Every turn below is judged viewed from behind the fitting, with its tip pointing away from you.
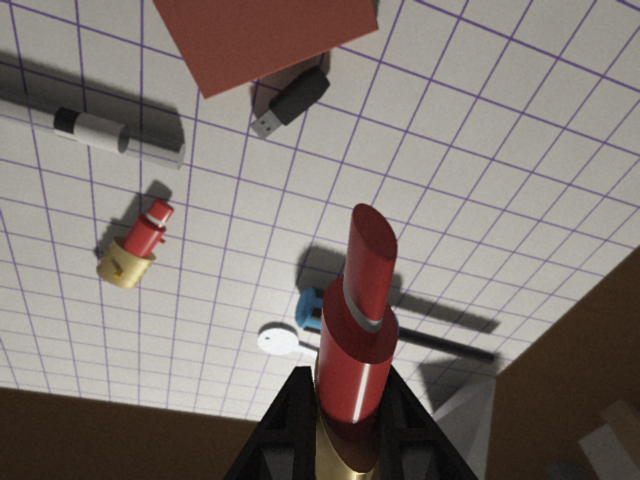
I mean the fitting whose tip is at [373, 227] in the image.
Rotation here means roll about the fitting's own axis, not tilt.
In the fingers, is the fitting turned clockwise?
yes
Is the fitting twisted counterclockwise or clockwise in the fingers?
clockwise
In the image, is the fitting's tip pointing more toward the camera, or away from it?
toward
